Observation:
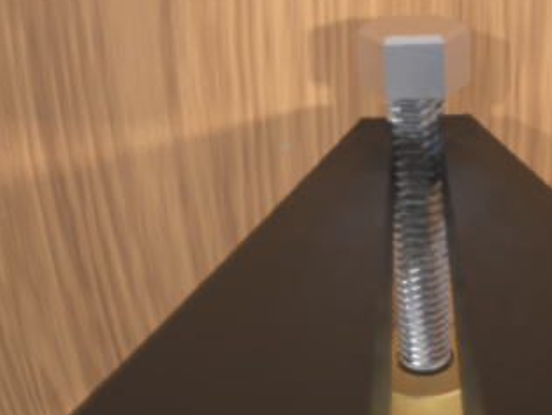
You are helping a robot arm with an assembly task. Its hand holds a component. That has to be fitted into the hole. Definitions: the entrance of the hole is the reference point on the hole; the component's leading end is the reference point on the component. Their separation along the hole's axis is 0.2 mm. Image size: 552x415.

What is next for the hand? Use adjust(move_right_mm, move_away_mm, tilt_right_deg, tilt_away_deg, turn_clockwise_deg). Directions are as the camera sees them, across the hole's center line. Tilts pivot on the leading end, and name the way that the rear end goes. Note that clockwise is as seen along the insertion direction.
adjust(0.0, -0.4, 0, 0, 0)
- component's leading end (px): [424, 355]
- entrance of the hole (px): [424, 357]
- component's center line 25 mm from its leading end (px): [420, 247]
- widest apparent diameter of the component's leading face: 50 px
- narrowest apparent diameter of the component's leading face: 31 px
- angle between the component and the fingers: 90°
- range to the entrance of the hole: 14.6 cm
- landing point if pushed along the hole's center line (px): [424, 356]
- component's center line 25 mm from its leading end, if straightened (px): [420, 247]
